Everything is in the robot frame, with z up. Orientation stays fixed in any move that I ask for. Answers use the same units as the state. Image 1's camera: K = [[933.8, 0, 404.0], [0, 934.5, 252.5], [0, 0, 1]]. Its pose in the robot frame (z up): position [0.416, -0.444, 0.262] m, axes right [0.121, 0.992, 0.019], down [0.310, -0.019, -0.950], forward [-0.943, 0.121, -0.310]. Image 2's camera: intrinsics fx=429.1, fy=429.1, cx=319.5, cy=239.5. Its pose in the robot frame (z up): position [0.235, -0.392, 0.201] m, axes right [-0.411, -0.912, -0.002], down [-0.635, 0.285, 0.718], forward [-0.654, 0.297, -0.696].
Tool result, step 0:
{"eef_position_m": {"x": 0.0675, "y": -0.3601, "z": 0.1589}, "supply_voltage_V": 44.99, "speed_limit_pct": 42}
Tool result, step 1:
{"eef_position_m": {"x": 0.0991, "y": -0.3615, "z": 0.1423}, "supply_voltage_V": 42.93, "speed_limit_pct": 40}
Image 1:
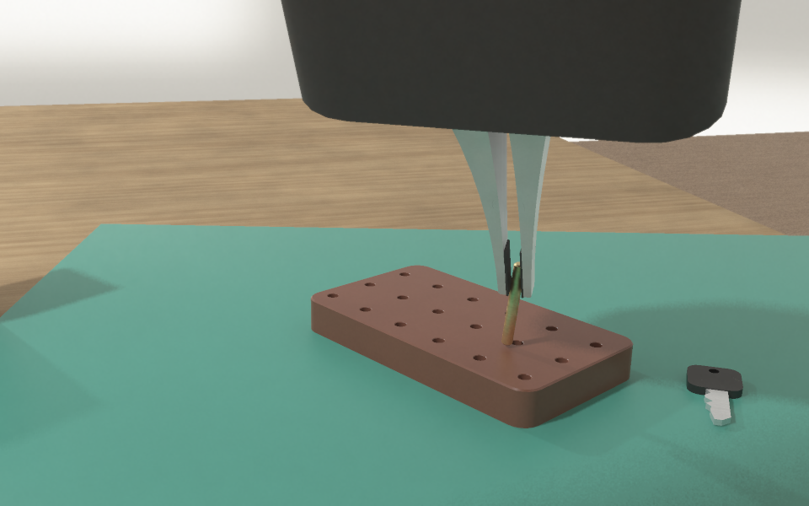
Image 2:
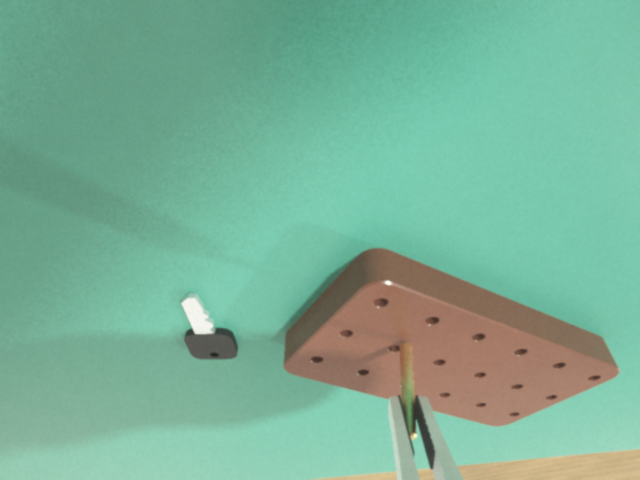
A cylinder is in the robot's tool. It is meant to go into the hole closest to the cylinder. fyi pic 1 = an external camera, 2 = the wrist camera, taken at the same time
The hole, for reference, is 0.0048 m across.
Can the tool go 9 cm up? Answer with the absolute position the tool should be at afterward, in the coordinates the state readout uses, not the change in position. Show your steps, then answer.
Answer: Now at {"x": 0.0991, "y": -0.3615, "z": 0.1423}
Move by {"x": 0.0000, "y": 0.0000, "z": 0.0900}
x: 0.0991 + 0.0000 = 0.0991
y: -0.3615 + 0.0000 = -0.3615
z: 0.1423 + 0.0900 = 0.2323
Final answer: {"x": 0.0991, "y": -0.3615, "z": 0.2323}
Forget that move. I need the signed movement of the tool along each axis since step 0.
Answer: {"x": 0.0316, "y": -0.0014, "z": -0.0166}
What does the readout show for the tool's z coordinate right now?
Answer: 0.1423 m
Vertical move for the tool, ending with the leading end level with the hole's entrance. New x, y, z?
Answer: {"x": 0.0991, "y": -0.3615, "z": 0.1410}
